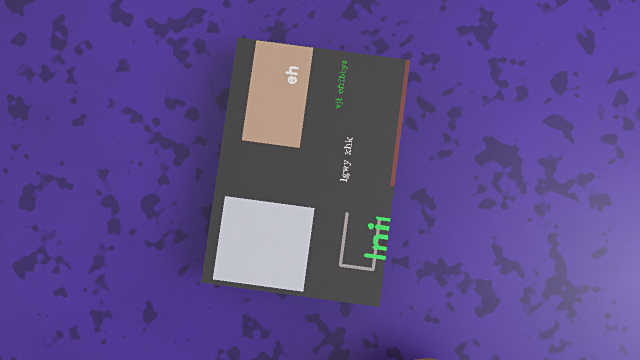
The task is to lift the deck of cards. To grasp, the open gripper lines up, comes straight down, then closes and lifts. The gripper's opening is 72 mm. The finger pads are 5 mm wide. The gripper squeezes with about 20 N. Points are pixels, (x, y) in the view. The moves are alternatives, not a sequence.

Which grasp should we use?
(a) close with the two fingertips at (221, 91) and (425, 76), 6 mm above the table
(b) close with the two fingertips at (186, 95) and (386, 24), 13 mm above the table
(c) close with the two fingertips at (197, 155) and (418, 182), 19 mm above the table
(a)

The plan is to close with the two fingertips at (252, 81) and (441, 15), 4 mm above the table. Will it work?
No.

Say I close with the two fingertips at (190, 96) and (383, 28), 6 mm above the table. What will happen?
A finger catches its edge, and pushes it aside.
